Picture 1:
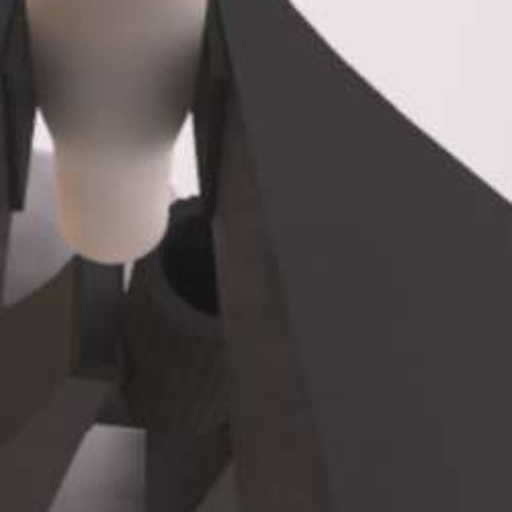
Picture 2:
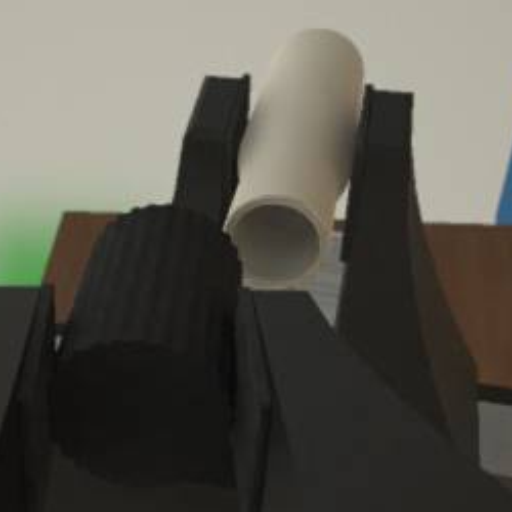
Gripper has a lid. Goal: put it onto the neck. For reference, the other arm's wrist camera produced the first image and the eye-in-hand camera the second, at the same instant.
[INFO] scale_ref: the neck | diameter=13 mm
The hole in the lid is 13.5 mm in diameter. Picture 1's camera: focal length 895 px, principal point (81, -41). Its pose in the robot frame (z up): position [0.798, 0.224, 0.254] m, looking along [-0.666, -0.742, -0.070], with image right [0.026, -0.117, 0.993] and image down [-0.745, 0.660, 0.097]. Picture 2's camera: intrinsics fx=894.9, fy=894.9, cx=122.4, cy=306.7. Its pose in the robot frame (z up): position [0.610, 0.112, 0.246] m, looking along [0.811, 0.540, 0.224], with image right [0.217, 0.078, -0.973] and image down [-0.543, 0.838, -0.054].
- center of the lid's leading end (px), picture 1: (216, 262)
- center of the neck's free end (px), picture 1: (112, 214)
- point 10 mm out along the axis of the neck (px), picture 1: (111, 258)
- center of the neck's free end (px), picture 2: (274, 243)
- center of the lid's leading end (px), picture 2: (165, 272)
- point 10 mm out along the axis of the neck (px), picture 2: (264, 287)
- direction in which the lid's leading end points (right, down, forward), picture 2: [0.14, -0.55, 0.82]
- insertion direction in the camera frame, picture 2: [0.25, -0.54, 0.80]
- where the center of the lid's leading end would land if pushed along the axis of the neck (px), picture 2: (173, 253)
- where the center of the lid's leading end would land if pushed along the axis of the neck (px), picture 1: (220, 241)

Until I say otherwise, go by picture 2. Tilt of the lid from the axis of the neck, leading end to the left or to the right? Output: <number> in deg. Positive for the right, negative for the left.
-6

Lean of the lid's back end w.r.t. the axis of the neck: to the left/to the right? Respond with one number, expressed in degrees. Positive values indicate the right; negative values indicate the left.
6

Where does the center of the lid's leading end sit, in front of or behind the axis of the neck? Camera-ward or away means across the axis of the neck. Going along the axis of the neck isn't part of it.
behind

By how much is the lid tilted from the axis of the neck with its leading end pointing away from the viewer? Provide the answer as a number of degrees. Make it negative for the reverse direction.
2

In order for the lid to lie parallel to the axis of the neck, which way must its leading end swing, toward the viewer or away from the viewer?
toward
